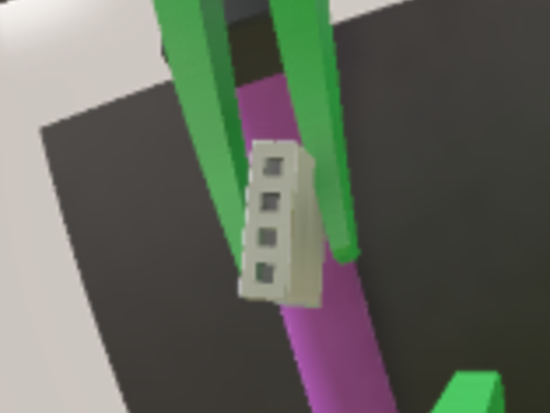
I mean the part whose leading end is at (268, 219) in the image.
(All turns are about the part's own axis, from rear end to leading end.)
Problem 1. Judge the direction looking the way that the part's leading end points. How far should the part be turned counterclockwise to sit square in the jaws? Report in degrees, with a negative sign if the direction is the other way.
-20

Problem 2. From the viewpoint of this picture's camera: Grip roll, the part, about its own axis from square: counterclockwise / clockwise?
Clockwise

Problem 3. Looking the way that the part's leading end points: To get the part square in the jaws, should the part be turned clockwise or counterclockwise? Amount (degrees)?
Clockwise, 20°
